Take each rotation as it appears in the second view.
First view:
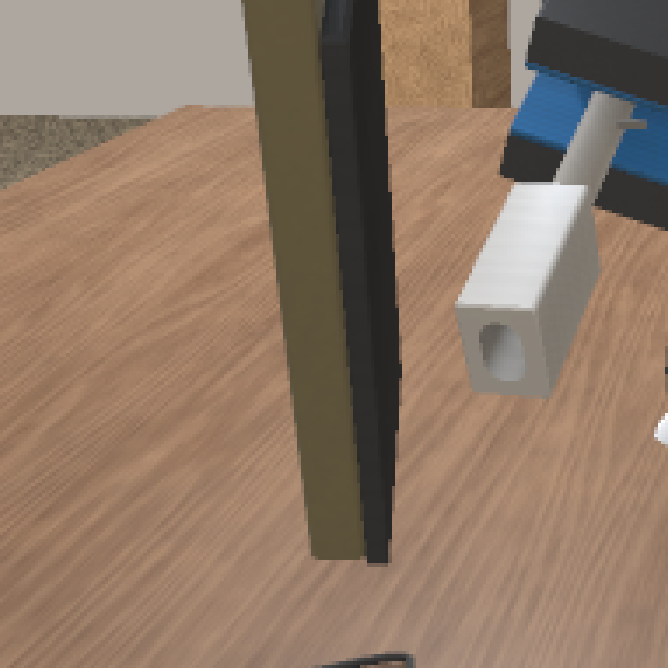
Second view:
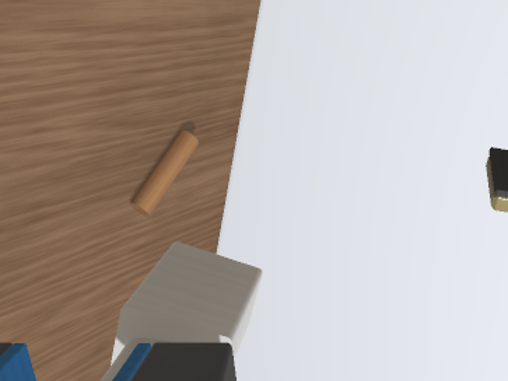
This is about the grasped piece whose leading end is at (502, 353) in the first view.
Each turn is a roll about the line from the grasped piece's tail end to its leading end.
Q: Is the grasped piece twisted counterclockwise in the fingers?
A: No
